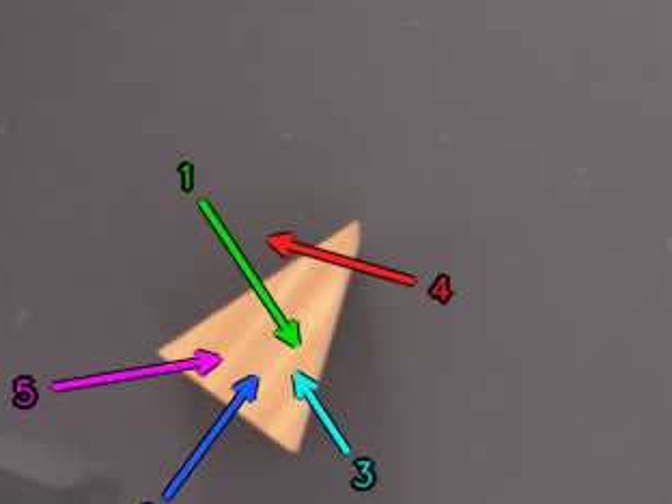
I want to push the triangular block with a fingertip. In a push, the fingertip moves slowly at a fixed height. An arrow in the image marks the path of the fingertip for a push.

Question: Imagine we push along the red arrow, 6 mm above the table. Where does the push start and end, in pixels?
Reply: From [411, 281] to [271, 240]

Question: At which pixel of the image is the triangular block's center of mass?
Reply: [273, 346]

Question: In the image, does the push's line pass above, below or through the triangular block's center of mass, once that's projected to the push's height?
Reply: Above it

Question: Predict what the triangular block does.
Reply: It slides, and turns counterclockwise by about 50° (seen from above).
